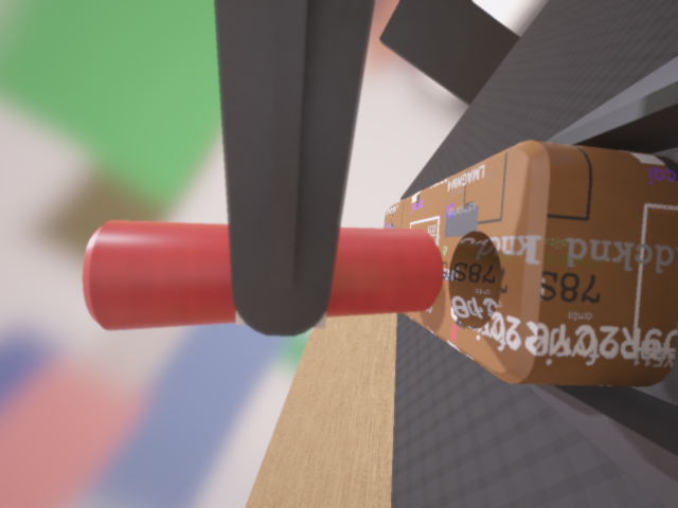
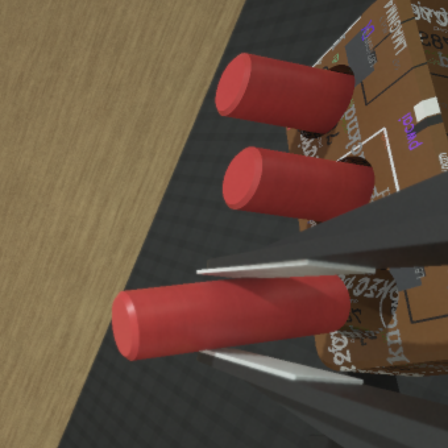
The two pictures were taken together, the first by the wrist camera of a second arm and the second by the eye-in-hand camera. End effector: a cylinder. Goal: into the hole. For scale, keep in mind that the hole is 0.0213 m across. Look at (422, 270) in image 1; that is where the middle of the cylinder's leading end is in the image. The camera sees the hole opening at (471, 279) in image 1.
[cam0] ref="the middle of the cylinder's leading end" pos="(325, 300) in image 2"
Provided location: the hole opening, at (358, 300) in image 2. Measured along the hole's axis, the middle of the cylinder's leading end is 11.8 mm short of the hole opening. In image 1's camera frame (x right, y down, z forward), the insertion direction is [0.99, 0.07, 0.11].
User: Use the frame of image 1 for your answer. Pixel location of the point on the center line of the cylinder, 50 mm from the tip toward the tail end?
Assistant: (148, 274)
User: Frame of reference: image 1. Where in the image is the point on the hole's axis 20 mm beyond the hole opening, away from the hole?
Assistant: (380, 273)
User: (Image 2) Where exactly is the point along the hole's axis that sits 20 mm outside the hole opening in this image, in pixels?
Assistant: (292, 292)
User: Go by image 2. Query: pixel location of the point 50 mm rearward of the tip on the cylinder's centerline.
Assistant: (144, 323)
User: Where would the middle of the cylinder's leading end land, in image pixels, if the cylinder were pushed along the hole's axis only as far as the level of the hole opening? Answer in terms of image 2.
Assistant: (364, 304)
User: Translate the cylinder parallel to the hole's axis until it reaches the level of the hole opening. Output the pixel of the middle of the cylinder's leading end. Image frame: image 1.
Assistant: (475, 273)
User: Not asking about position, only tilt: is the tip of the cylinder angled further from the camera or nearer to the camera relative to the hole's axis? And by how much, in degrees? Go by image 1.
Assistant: further, 11.1°
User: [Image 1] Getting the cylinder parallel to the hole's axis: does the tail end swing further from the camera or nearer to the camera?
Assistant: further
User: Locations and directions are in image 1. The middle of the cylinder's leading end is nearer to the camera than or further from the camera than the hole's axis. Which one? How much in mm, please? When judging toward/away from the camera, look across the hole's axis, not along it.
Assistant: nearer, 1.7 mm
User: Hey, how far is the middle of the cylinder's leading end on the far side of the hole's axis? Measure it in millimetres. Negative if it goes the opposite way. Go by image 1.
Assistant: -1.7
